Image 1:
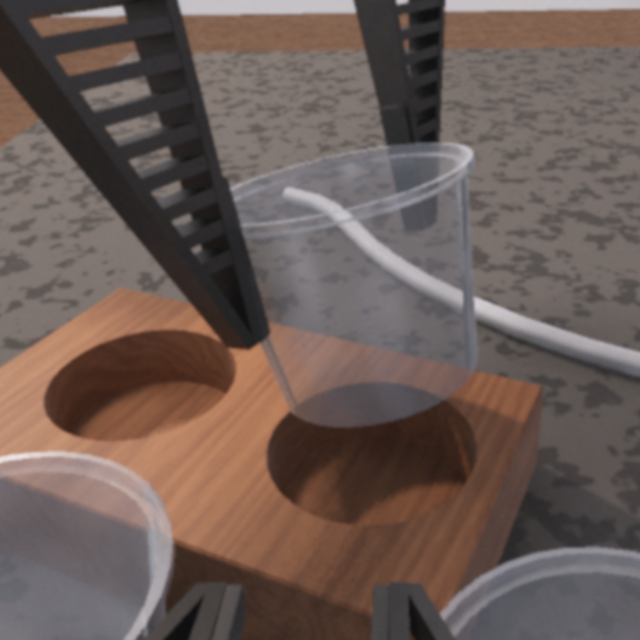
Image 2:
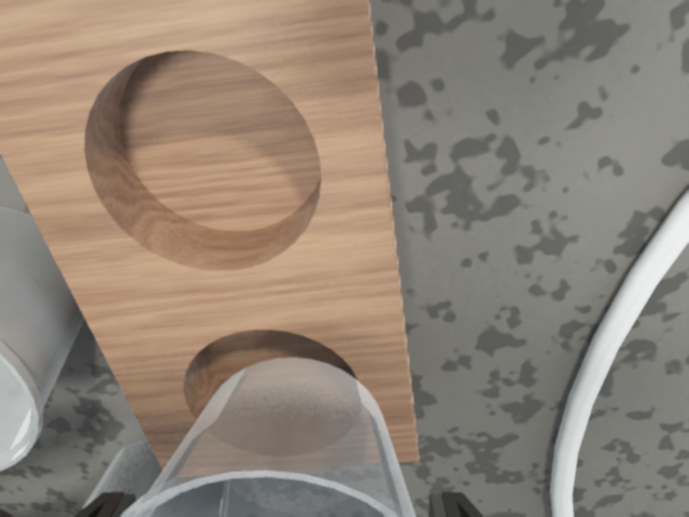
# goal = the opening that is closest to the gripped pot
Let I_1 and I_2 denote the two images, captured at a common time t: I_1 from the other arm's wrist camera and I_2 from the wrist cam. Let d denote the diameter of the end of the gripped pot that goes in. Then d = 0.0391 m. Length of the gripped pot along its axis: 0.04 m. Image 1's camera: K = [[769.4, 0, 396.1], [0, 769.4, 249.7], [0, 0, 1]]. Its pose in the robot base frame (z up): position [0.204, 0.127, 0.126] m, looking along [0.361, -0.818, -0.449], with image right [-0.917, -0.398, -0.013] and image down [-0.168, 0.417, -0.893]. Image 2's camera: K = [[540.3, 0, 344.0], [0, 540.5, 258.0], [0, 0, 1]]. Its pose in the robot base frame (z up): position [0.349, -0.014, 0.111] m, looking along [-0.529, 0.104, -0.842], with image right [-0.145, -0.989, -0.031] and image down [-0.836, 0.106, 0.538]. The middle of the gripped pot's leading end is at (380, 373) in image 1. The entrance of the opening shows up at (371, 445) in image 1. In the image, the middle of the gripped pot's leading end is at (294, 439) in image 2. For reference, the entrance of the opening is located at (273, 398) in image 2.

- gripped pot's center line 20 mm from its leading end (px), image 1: (359, 281)
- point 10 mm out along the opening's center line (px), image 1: (370, 404)
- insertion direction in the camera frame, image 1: [0.01, 0.89, 0.45]
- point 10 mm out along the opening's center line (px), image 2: (266, 432)
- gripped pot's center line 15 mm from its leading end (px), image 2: (287, 490)
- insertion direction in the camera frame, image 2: [0.03, -0.54, 0.84]
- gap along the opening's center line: 12.9 mm
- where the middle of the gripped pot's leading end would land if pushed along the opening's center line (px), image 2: (300, 393)
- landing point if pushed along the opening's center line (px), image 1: (382, 424)

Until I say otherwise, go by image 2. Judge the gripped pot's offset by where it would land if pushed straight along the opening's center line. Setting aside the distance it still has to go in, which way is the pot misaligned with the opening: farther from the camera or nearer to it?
Nearer

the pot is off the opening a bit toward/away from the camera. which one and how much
toward, 2.8 mm

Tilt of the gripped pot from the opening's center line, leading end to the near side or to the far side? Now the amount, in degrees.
14 deg to the far side

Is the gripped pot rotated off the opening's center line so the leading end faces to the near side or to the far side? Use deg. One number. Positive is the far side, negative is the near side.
14

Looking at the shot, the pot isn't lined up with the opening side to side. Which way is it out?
Right

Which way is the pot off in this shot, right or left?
It's off to the right.

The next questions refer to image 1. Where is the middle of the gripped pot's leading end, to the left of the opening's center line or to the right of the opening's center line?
right

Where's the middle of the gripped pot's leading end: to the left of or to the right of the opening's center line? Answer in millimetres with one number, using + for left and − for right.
-2.2
